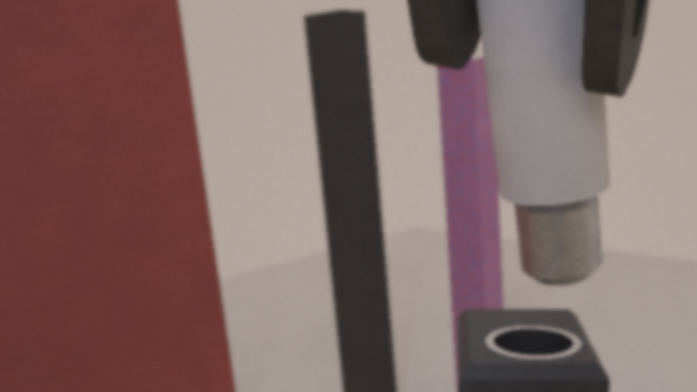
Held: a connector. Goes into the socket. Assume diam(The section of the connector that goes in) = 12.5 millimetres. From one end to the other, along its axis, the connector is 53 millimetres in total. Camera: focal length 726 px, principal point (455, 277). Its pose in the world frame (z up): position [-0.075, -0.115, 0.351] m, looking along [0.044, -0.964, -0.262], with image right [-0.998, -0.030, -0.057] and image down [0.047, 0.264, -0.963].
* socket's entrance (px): (533, 341)
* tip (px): (562, 274)
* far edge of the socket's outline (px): (534, 328)
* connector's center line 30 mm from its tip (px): (544, 78)
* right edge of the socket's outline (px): (573, 343)
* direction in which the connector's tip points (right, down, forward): [0.14, 0.91, 0.38]
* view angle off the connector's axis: 67°
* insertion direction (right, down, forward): [0.00, 0.97, 0.26]
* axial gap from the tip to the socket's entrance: 12.0 mm
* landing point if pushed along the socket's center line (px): (559, 346)
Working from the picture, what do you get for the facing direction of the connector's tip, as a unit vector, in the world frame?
[-0.08, -0.13, -0.99]
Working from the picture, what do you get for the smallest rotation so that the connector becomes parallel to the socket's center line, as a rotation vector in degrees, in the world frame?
[8, -8, 0]
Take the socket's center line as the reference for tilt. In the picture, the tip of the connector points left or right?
right
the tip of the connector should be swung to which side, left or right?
left
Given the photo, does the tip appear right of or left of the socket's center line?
right
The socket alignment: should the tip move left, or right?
left
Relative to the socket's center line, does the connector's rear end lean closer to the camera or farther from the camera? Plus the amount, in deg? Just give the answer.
closer, 9°
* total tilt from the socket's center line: 11°
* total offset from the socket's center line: 4.6 mm
